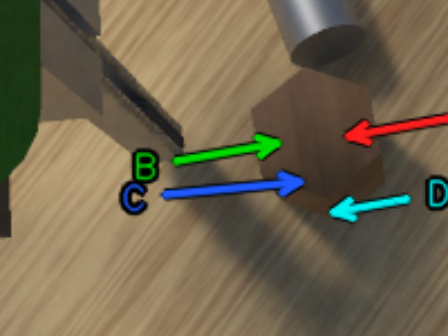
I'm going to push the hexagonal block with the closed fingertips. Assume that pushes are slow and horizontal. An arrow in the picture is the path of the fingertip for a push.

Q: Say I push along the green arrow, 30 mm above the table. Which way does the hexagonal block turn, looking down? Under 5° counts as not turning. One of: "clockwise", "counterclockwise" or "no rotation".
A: no rotation

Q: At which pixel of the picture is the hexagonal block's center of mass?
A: [322, 147]

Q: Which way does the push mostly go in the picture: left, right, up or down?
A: right

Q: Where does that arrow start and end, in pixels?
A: From [176, 161] to [276, 143]
